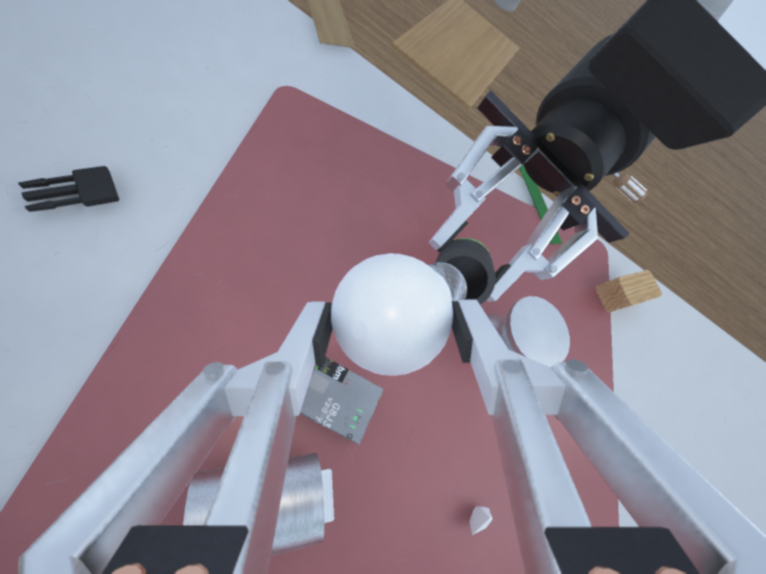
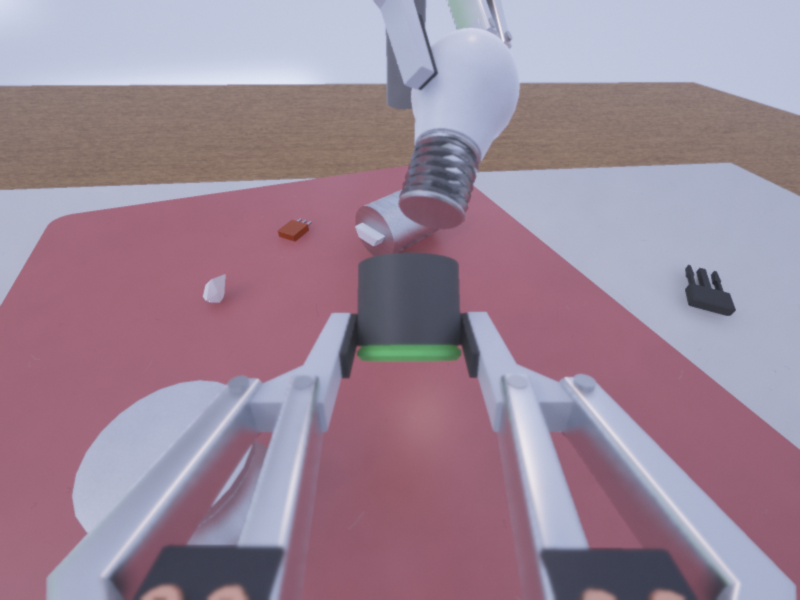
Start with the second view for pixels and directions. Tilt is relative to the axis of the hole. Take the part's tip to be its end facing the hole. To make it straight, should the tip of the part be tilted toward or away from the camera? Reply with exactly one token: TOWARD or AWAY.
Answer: AWAY

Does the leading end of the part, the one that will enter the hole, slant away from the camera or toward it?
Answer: toward

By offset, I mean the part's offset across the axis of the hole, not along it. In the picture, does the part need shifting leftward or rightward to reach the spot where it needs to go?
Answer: It needs shifting leftward.

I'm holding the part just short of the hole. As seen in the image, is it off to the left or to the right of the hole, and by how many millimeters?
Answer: To the right, 8 mm

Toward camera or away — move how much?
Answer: 5 mm toward the camera.

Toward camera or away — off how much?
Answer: 5 mm away from the camera.

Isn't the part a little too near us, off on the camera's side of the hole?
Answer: No

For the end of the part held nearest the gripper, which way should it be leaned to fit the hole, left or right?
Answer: left

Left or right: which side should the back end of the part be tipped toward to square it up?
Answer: Left
